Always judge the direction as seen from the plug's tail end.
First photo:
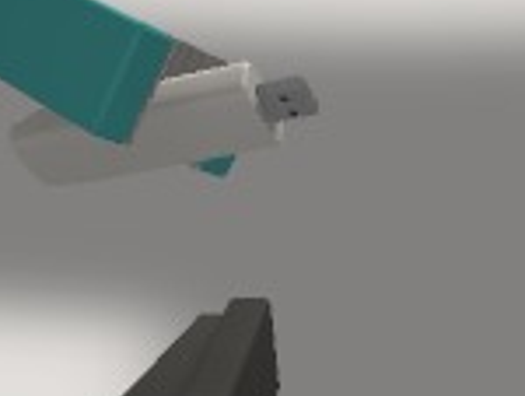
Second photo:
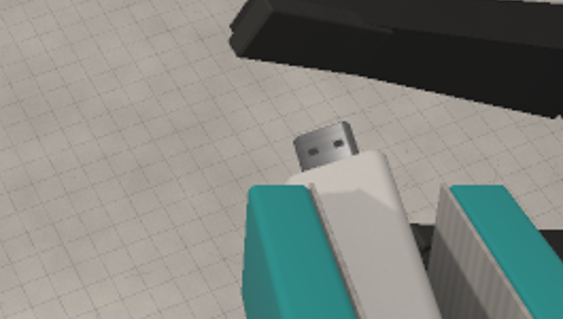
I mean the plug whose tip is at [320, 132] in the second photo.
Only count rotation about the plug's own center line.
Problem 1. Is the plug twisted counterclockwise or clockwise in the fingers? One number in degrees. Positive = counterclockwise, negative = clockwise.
19
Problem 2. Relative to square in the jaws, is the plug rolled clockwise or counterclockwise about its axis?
Counterclockwise
